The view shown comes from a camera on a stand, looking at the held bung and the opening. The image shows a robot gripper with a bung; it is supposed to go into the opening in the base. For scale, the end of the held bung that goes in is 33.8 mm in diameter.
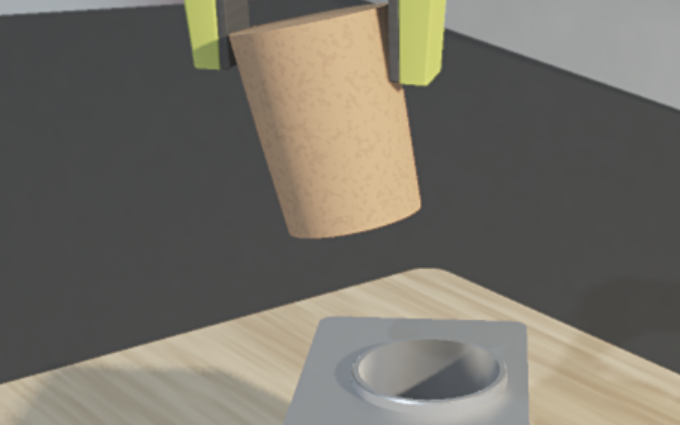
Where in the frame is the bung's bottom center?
[355, 218]
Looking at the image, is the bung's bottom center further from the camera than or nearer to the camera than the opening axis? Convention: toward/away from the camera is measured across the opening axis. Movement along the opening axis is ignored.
further
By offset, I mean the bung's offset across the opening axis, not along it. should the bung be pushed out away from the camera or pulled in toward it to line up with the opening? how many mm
pulled in toward the camera, 5 mm
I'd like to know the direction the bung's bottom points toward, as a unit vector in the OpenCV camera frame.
[0.18, 0.93, 0.32]
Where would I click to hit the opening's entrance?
[429, 368]
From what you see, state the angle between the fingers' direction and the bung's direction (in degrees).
14 degrees
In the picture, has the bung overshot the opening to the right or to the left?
It has overshot to the left.
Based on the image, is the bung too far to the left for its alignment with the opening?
Yes
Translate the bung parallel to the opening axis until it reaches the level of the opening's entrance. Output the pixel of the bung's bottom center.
[358, 360]
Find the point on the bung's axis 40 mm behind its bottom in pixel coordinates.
[315, 45]
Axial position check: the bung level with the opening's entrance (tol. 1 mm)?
no
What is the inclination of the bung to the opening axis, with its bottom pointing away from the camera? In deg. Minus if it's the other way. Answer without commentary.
-7
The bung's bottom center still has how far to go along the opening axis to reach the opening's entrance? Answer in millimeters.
37 mm
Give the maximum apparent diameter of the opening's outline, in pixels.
141 px
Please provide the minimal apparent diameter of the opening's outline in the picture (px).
60 px
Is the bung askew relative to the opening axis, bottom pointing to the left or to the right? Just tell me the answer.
right
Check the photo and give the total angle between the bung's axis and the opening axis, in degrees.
13 degrees
